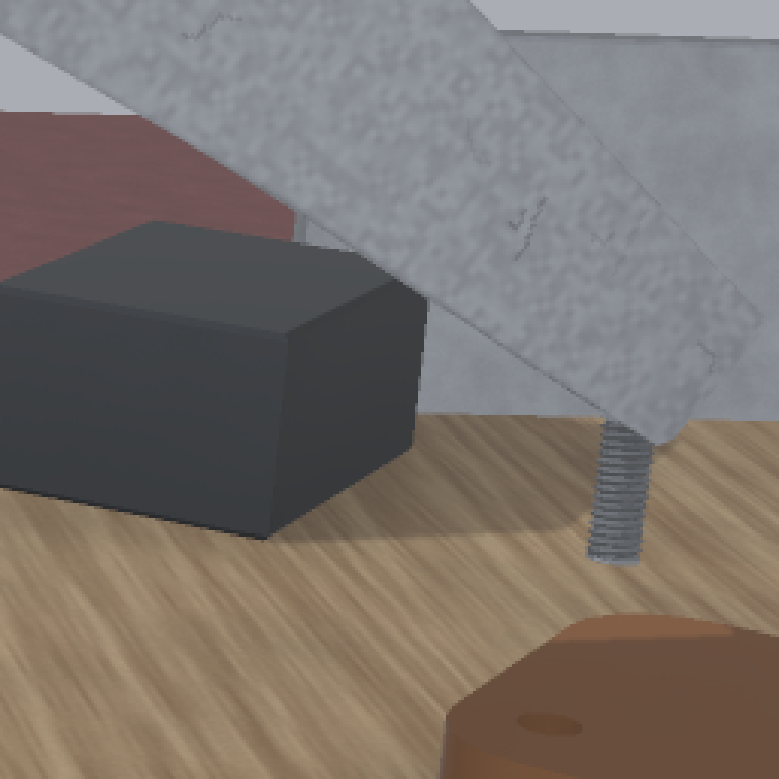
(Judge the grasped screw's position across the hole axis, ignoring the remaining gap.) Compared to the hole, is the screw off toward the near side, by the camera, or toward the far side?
Toward the far side, 1 mm.

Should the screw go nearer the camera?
Yes

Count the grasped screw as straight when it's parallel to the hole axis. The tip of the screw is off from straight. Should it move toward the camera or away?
away

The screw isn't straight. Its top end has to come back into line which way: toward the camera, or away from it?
toward

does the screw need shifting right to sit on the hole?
no

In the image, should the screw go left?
Yes

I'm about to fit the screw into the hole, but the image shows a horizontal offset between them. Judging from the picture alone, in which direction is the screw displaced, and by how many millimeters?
Right, 4 mm.
